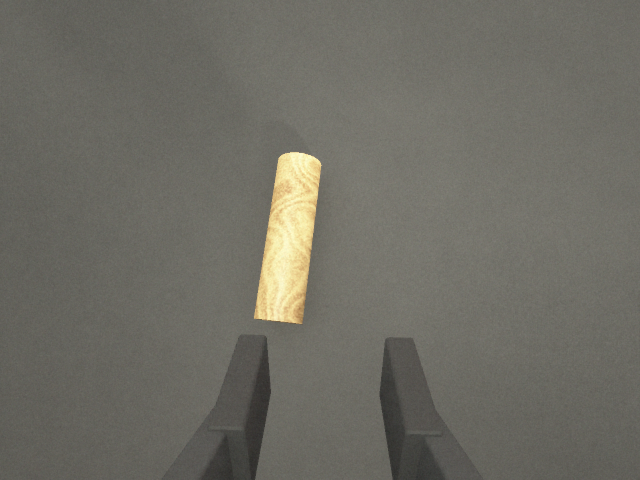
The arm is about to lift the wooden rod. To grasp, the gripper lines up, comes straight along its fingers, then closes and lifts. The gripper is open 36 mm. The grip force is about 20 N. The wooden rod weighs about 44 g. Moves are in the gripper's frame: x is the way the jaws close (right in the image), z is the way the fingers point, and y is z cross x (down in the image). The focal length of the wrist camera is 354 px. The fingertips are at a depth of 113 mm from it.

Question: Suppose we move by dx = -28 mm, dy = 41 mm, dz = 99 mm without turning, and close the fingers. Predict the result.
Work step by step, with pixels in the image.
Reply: Open fingertips: [252, 296] and [310, 297]
Their height above the table: 14 mm
Way in: clear.
The fingers overlap it by 22 mm from their tips.
Width at the pads: 30 mm
Once gripped, the pads press on it head-on.
Weight: about 44 g
Center of mass: [289, 237]
The pads can hold that.
Answer: It's held firmly, and lifts cleanly.

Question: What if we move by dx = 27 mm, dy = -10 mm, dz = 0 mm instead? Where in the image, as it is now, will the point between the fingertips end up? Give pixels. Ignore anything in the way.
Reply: [415, 343]

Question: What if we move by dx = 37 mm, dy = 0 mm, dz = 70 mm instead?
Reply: [401, 262]
